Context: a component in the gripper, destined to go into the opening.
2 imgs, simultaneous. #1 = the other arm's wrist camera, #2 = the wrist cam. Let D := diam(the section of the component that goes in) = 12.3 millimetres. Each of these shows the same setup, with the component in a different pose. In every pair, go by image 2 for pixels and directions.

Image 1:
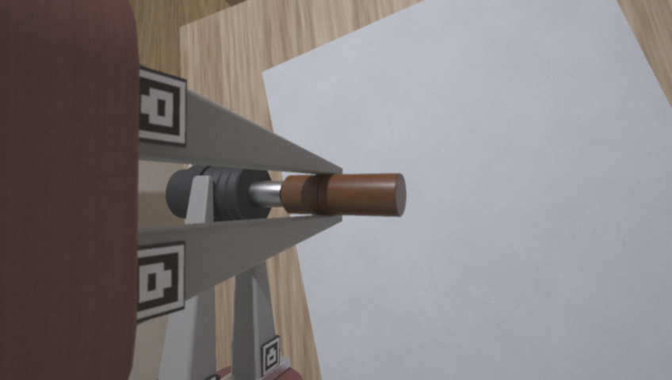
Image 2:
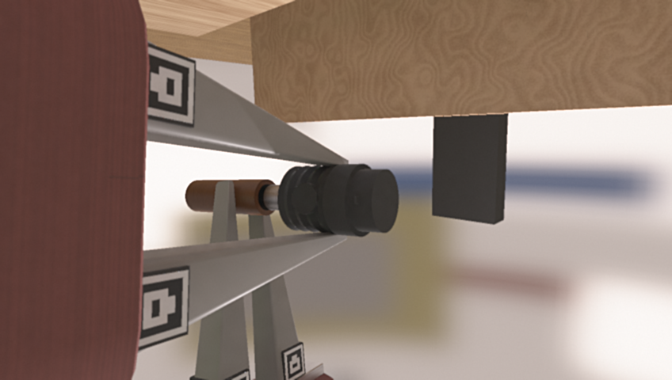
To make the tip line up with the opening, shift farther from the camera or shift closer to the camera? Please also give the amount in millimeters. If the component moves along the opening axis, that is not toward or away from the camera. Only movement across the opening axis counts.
0.1 mm closer

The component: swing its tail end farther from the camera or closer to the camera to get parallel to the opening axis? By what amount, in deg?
0 degrees

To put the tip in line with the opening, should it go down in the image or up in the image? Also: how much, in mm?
0.0 mm

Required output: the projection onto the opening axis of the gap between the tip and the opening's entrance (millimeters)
2.8

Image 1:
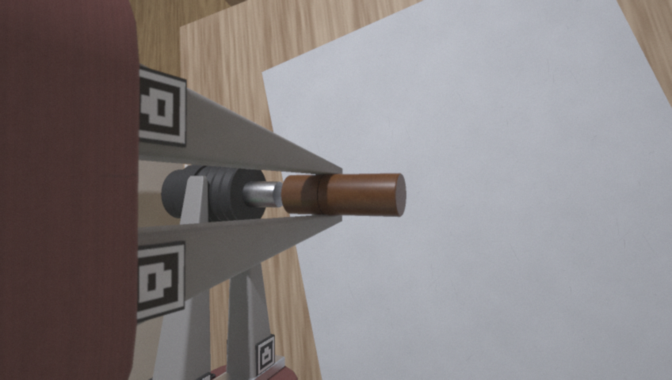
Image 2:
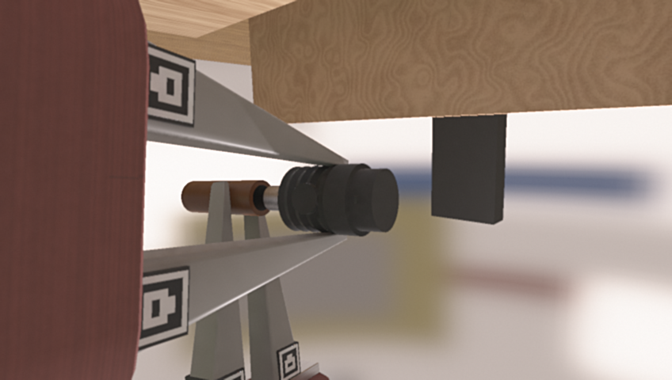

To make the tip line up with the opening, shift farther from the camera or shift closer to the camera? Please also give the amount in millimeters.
0.0 mm

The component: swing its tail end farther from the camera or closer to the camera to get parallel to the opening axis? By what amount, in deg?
0 degrees

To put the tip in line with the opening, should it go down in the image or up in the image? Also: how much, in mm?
0.0 mm

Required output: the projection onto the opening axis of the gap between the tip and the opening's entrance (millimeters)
6.2

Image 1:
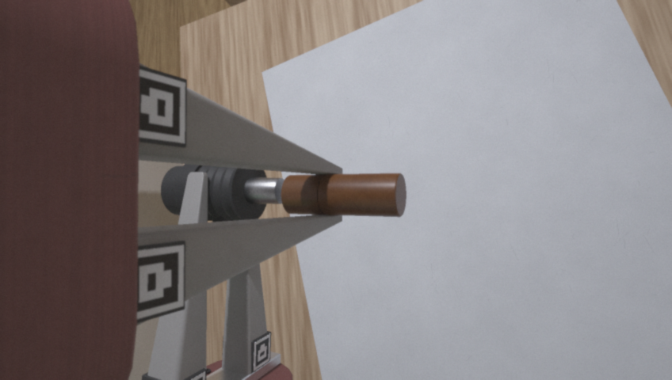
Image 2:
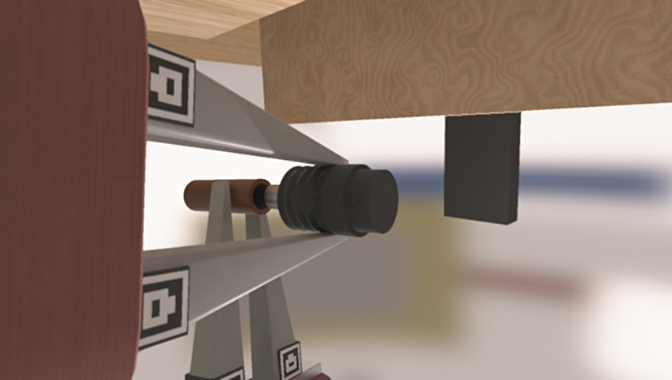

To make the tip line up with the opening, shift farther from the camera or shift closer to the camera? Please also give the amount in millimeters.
1.7 mm closer

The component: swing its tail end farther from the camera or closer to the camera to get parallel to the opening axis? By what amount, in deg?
0 degrees

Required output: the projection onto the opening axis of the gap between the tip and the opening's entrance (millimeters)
5.4

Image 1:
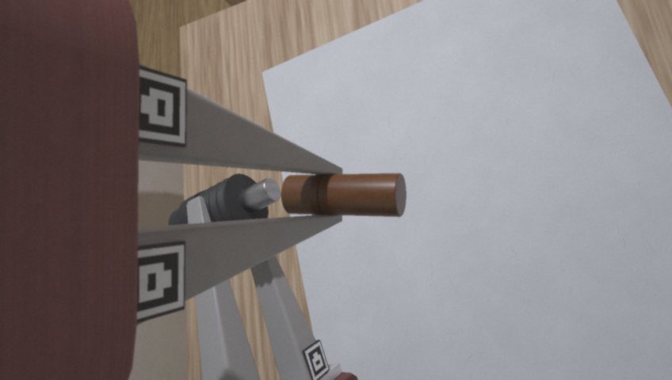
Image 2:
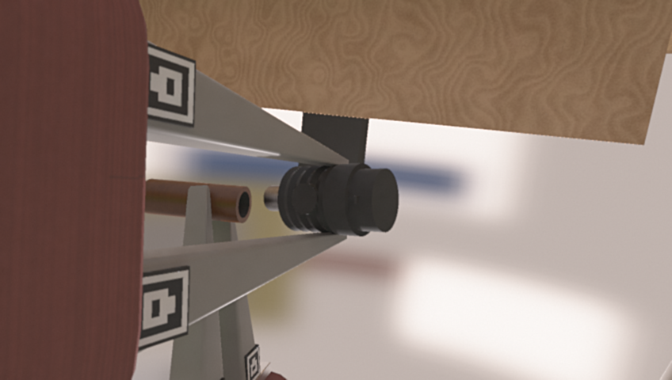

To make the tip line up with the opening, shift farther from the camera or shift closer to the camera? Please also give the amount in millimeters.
2.3 mm closer

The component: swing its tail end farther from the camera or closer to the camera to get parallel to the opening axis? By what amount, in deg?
21 degrees farther

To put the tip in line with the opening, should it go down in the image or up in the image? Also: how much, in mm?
4.4 mm down

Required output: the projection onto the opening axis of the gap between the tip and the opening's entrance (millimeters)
12.7

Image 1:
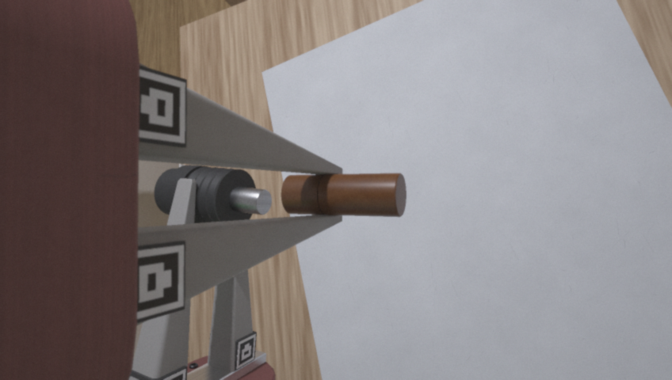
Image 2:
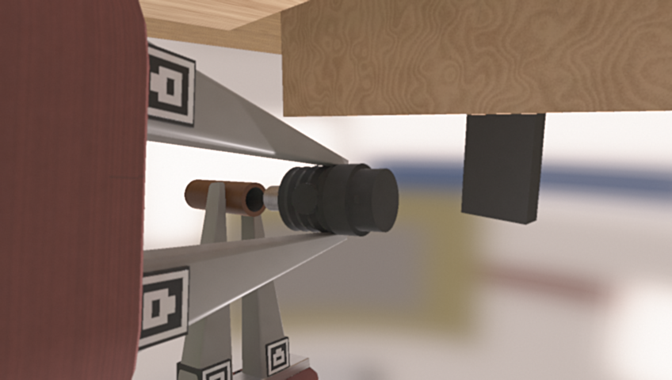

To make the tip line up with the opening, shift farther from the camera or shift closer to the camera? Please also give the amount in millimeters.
3.8 mm farther

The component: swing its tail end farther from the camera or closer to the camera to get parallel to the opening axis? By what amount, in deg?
5 degrees closer

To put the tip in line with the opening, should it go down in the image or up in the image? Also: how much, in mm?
1.5 mm down

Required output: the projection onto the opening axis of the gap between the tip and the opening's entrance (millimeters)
15.8

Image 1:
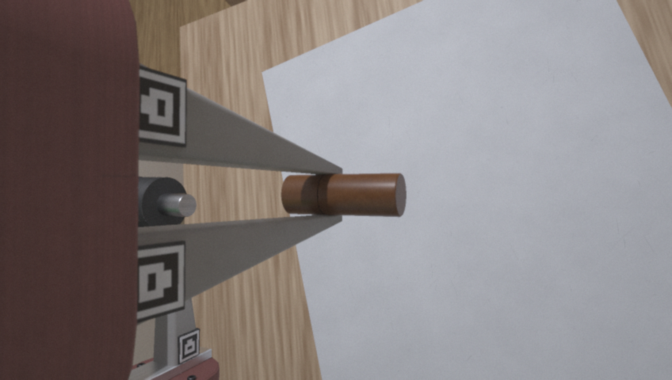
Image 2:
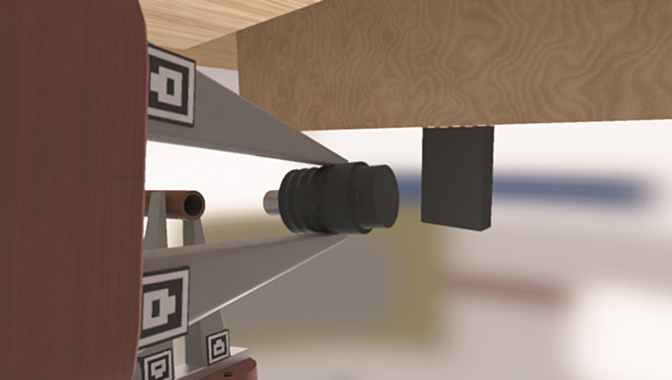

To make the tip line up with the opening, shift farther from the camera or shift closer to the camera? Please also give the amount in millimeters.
6.1 mm farther

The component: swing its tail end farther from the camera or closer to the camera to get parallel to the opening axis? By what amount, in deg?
1 degree closer

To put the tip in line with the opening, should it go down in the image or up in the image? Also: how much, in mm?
2.7 mm down

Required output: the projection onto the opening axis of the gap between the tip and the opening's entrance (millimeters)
64.5
